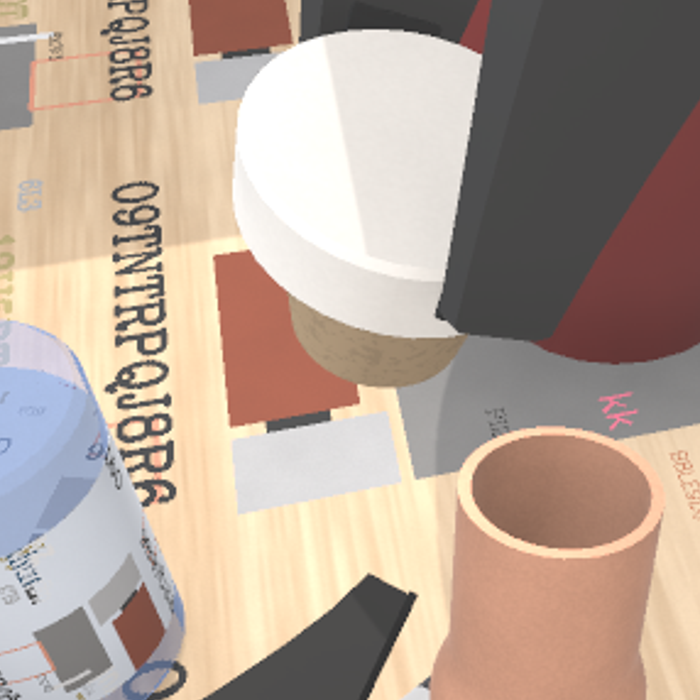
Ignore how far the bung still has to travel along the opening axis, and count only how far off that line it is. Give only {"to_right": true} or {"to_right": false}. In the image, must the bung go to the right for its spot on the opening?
{"to_right": true}
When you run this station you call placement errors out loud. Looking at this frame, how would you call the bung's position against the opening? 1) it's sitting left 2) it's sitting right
1
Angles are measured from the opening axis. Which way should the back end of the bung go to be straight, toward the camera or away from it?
Away from the camera, by 18.9°.
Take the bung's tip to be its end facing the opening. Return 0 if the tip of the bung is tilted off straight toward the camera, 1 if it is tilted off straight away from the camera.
1
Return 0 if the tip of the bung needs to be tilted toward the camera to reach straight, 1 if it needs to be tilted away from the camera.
0
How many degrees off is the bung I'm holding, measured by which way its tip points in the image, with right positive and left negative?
-8.7°
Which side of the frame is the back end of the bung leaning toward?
Right
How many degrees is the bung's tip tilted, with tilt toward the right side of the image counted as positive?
-8.7°
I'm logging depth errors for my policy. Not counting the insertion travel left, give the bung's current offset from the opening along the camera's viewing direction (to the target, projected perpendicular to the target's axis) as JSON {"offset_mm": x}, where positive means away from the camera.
{"offset_mm": -9.4}
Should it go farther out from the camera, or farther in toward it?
Farther out from the camera, 9.4 mm.
